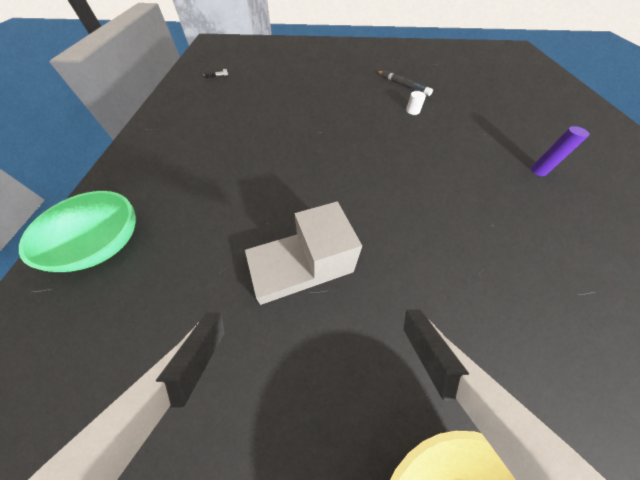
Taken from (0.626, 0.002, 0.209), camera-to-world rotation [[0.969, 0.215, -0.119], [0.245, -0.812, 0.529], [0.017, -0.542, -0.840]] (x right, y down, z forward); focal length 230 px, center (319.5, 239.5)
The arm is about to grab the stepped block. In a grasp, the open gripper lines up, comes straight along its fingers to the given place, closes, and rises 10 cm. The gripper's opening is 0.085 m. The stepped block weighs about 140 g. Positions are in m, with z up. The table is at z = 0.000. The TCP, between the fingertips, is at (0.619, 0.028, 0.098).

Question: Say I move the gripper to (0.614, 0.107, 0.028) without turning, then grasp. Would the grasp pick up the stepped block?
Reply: Yes
